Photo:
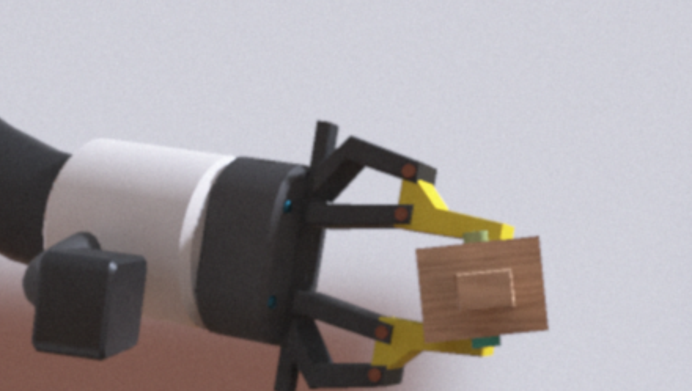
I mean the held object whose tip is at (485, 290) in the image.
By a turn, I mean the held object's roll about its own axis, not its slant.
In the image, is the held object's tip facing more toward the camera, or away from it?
toward
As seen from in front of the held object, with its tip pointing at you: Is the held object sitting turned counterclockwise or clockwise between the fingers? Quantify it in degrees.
15 degrees counterclockwise
